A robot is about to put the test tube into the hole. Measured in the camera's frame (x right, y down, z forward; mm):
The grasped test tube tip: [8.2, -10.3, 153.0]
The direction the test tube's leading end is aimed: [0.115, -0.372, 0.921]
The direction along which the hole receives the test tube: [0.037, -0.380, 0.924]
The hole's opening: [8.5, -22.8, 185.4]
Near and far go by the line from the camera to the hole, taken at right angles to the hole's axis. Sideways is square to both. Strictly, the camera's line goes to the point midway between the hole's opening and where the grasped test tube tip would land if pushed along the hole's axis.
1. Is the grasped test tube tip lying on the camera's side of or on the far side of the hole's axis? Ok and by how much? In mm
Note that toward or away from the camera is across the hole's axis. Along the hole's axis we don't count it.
camera's side, 0.8 mm
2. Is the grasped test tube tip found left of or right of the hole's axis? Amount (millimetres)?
right, 1.0 mm
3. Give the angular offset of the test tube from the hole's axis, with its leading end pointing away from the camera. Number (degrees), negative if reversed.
1
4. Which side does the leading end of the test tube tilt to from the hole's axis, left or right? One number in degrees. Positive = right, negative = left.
4
